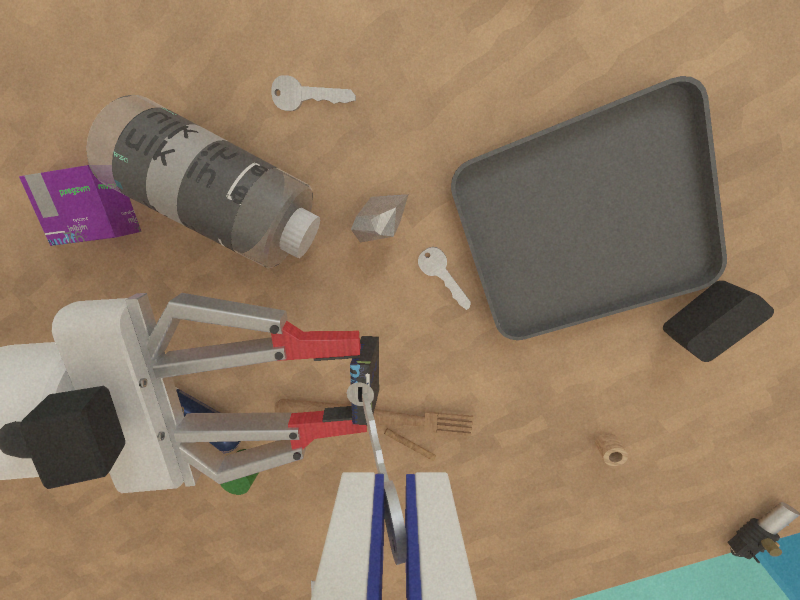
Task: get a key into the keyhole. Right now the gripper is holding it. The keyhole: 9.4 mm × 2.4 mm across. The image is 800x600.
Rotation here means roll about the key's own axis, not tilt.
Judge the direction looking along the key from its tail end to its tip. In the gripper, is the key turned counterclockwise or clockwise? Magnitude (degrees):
2° clockwise
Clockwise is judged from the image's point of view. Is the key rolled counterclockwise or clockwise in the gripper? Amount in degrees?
2° clockwise
